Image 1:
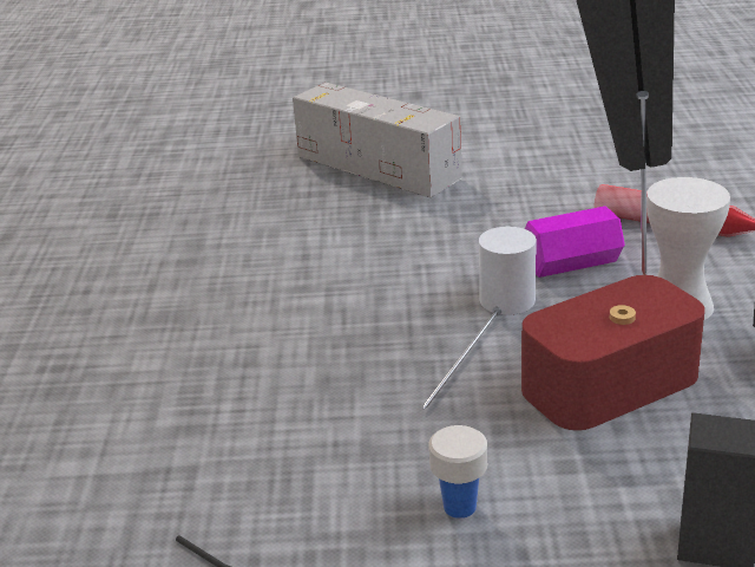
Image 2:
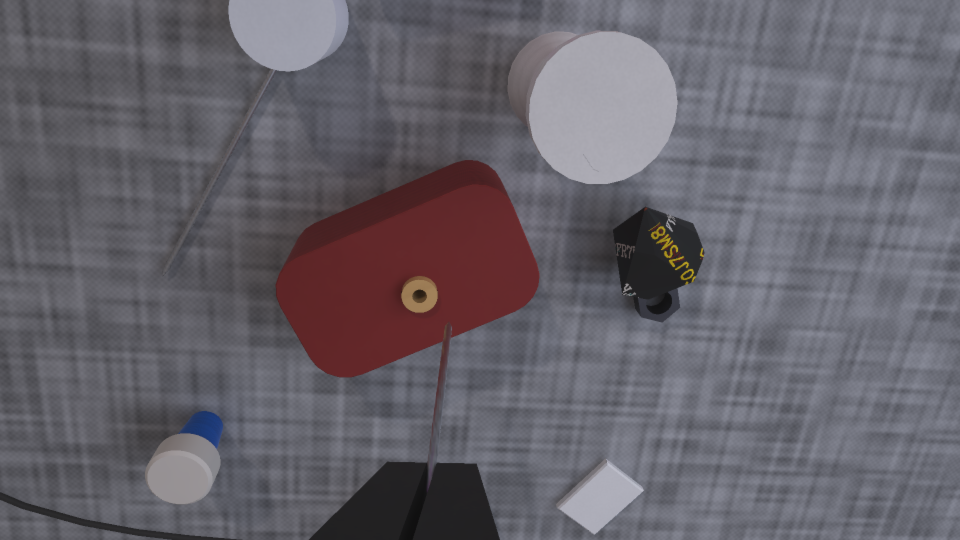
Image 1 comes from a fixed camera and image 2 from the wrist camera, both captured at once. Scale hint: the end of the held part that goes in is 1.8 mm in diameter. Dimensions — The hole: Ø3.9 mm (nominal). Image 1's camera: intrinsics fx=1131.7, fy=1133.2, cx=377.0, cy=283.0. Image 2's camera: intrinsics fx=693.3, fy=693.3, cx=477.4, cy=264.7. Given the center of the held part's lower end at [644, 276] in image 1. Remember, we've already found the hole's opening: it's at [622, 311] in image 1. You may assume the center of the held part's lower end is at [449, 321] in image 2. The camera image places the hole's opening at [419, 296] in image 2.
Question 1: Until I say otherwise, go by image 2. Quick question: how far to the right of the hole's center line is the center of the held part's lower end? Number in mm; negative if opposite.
7.2

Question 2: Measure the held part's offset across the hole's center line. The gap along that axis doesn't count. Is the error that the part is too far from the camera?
Yes

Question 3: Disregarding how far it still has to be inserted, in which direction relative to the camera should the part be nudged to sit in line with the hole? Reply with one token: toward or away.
toward

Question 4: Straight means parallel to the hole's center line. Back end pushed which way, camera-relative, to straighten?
Toward the camera.

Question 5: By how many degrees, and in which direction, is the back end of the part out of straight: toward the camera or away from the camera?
6°, away from the camera

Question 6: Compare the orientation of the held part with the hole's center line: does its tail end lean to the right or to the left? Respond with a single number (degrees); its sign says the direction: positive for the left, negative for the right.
6

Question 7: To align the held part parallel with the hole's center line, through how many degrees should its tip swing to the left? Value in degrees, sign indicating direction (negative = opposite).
6
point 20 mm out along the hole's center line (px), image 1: [625, 265]
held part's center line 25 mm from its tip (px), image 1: [643, 220]
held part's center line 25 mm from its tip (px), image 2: [441, 382]
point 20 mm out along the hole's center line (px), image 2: [419, 329]
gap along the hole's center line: 15.0 mm
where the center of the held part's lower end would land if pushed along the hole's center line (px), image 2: [446, 298]
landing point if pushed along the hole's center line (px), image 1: [642, 310]

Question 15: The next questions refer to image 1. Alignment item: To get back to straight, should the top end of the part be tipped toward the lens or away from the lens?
The top end should be tipped 8° away from the lens.

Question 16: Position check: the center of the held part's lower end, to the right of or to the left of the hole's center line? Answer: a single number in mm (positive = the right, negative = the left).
7.1
